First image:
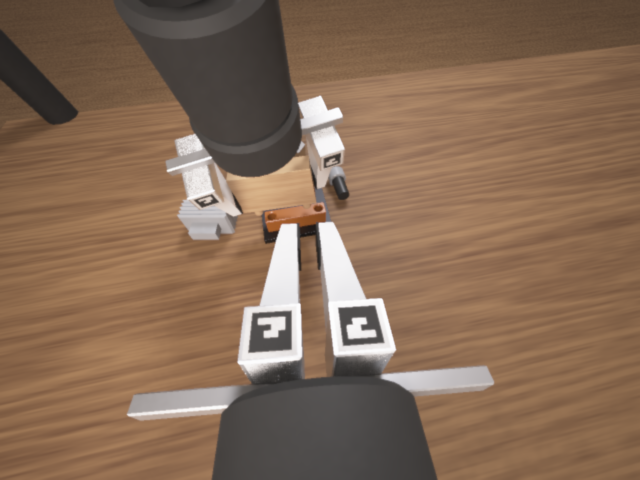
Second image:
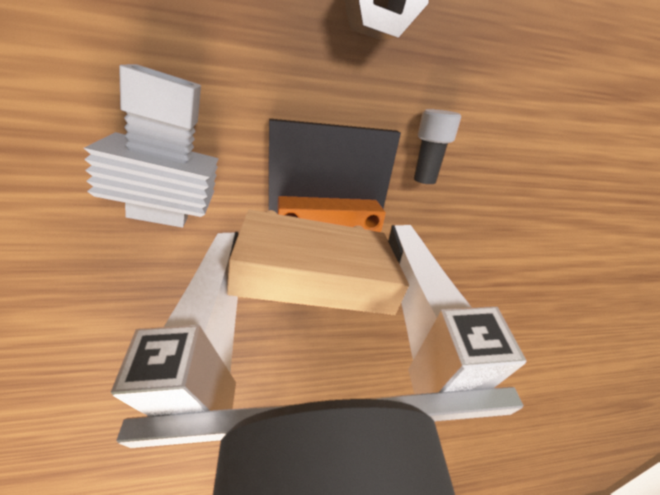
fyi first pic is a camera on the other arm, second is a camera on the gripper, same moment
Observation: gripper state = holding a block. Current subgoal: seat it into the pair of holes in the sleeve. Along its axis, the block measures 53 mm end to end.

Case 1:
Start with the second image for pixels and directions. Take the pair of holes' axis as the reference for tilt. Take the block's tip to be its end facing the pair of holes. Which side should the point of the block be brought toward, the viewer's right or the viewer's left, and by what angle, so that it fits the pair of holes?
The viewer's left, 5°
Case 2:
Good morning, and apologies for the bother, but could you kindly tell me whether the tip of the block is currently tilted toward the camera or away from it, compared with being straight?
Away
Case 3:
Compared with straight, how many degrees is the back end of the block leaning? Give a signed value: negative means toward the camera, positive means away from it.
-2°
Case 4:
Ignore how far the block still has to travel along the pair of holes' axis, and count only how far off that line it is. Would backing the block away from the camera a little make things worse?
No
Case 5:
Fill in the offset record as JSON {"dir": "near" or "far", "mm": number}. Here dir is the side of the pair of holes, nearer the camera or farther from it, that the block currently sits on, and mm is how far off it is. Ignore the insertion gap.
{"dir": "near", "mm": 5.0}
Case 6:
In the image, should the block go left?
No
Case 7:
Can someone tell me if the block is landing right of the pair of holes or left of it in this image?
It's landing left of it.
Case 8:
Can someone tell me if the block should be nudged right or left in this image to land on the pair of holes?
It should be nudged right.
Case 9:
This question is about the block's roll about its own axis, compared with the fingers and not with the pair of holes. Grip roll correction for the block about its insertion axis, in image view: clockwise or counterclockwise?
counterclockwise
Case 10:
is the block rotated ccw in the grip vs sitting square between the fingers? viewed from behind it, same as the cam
no
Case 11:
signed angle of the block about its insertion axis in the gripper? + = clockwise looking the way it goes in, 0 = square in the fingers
+13°
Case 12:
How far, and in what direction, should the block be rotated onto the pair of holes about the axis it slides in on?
7 degrees counterclockwise
